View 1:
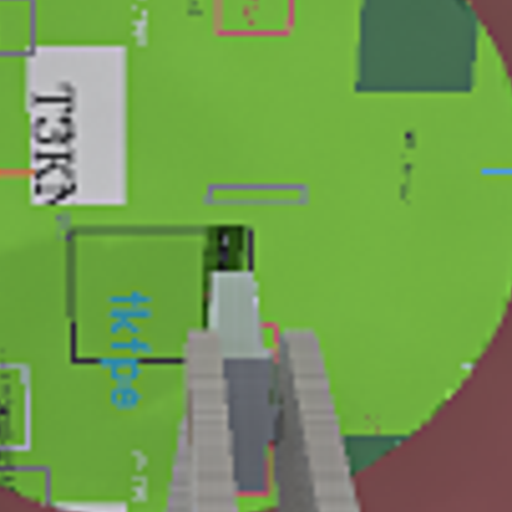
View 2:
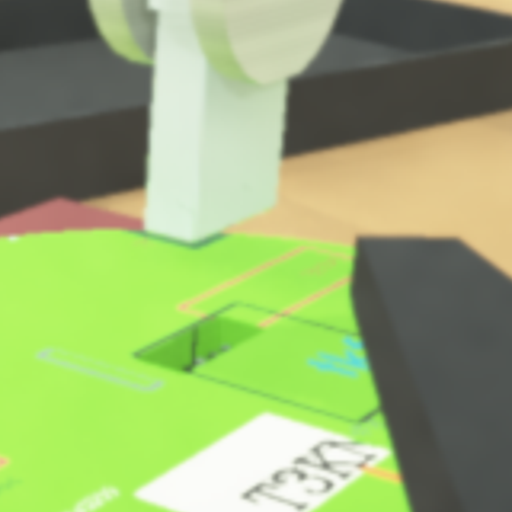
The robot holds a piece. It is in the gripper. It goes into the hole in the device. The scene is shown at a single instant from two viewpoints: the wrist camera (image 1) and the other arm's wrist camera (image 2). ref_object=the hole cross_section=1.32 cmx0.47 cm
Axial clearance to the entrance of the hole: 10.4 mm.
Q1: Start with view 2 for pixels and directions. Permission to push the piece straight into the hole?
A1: Yes. It's lined up and straight, so guide it straight in.

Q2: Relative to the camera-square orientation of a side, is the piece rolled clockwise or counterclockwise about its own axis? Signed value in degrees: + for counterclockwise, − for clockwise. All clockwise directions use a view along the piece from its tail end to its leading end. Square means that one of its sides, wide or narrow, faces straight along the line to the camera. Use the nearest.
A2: -30
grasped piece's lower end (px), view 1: [230, 325]
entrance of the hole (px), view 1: [224, 279]
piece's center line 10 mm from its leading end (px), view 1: [235, 375]
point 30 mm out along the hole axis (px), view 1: [241, 428]
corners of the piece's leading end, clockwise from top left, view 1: [209, 269], [253, 269], [249, 380], [207, 380]
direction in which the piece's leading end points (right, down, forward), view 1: [0.00, -0.46, 0.89]
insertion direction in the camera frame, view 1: [0.00, -0.46, 0.89]
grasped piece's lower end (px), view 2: [211, 219]
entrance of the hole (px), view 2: [202, 343]
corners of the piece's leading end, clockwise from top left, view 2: [142, 232], [229, 196], [277, 207], [192, 245]
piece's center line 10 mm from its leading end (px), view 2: [221, 95]
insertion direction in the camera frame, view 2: [-0.04, 0.94, 0.34]
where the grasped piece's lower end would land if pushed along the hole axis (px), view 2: [202, 343]
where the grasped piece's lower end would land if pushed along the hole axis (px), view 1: [225, 279]
